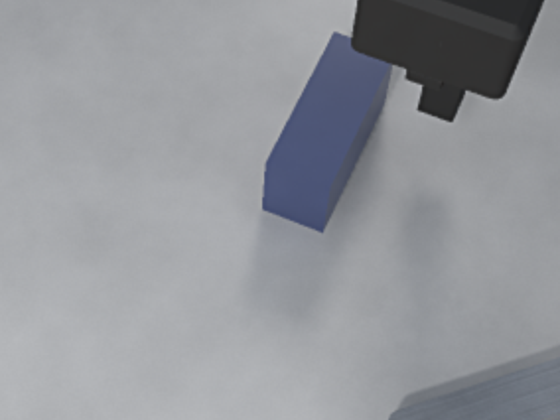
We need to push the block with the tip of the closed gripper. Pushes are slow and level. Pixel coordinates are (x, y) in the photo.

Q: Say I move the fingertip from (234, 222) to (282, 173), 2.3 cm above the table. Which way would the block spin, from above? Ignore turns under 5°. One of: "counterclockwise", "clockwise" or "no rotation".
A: no rotation
